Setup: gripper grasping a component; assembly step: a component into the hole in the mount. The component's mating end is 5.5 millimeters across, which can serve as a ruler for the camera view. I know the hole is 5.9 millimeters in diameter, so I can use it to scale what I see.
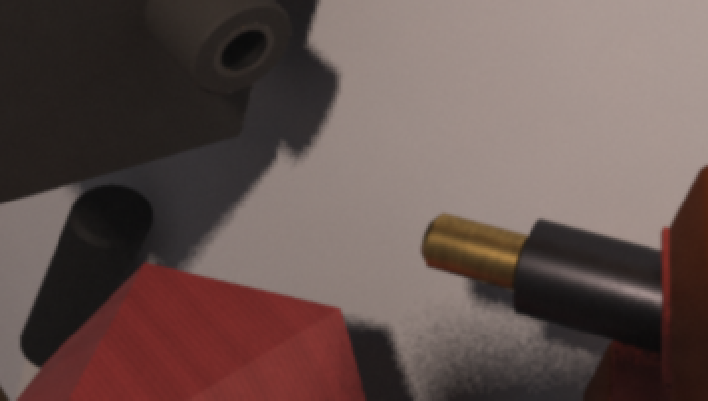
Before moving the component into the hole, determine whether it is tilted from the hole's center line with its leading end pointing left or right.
Left
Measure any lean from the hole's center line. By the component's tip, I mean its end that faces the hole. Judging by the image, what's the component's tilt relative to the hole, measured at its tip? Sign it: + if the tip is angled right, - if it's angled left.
-26.5°
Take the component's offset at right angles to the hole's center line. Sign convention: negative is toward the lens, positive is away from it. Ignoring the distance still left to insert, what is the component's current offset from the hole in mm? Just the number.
2.2
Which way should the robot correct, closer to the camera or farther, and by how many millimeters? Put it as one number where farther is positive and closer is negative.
-2.2 mm
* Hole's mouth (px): (244, 50)
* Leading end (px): (429, 238)
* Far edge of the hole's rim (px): (255, 61)
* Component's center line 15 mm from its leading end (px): (567, 275)
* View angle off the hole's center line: 49.1°
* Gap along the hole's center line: 33.7 mm
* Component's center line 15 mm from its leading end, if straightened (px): (528, 337)
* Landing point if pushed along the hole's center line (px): (252, 59)
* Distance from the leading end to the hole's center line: 2.2 mm
